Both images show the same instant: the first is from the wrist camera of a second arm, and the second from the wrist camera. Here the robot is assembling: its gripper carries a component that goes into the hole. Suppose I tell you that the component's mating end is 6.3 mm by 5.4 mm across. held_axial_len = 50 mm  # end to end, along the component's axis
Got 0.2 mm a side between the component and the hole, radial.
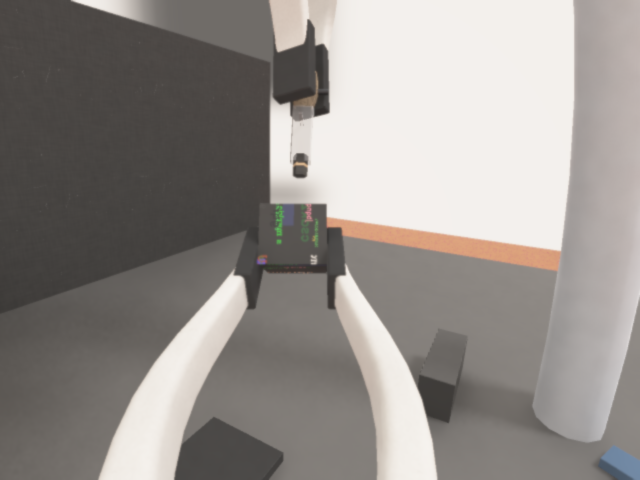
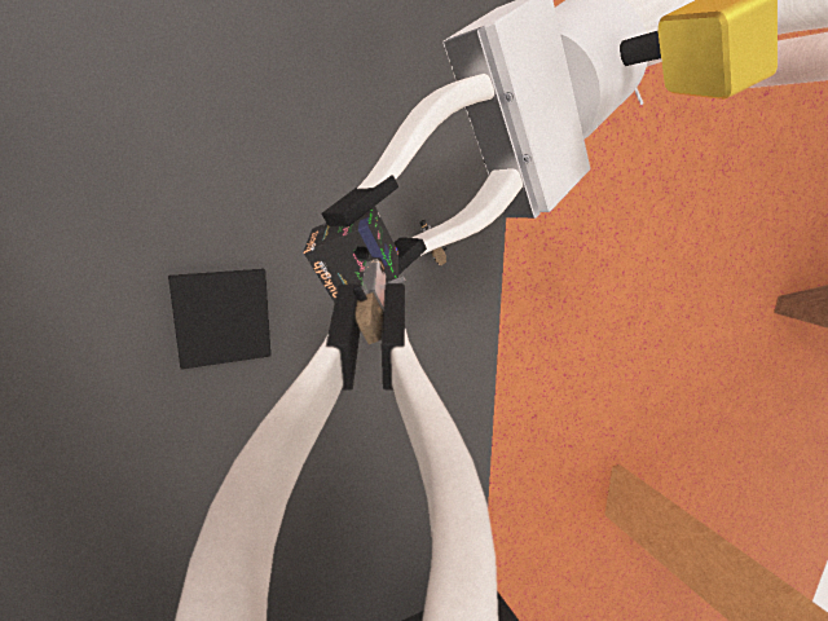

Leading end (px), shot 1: (299, 176)
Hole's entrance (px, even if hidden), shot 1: (303, 209)
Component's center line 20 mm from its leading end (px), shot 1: (302, 131)
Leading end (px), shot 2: (376, 263)
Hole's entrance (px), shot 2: (361, 253)
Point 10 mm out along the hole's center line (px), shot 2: (360, 264)
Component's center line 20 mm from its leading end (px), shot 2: (373, 287)
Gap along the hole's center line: 12.1 mm
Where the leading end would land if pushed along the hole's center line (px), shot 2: (377, 249)
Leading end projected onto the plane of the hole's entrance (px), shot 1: (299, 204)

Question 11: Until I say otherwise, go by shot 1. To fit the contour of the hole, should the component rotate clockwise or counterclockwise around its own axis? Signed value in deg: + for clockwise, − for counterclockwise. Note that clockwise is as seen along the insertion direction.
-0.7

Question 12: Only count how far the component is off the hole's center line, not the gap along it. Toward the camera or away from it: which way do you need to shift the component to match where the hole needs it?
Away

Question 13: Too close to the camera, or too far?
Too close.

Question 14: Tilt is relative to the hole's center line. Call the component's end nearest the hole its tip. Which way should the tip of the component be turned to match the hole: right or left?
Right

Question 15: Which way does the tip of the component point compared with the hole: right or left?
Left

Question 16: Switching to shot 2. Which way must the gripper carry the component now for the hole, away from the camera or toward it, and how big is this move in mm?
Away from the camera, 2.6 mm.
